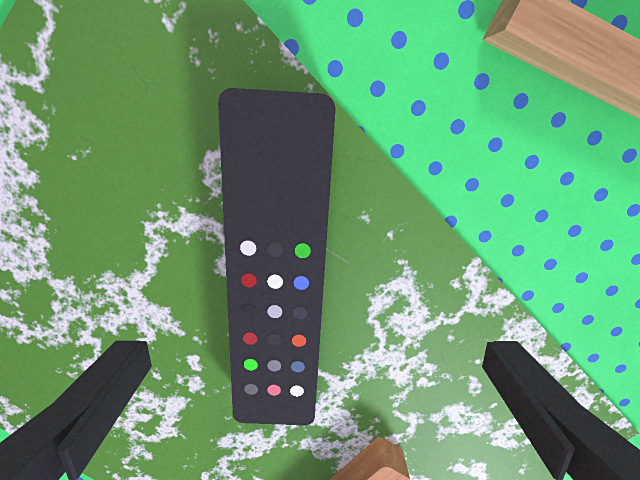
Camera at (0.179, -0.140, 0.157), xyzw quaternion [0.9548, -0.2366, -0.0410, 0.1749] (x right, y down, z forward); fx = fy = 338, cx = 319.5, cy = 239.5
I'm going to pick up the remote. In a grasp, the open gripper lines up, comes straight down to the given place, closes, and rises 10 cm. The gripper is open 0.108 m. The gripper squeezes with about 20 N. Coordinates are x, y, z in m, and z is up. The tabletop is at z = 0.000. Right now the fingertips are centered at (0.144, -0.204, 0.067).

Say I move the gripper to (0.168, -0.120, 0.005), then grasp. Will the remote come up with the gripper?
No

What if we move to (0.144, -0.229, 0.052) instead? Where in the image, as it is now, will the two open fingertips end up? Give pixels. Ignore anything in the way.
(208, 374) and (486, 374)

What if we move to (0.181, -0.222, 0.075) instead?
(275, 365) and (631, 366)

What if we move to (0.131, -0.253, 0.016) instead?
(234, 366) and (443, 366)

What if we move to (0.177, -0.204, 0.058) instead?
(242, 296) and (566, 297)
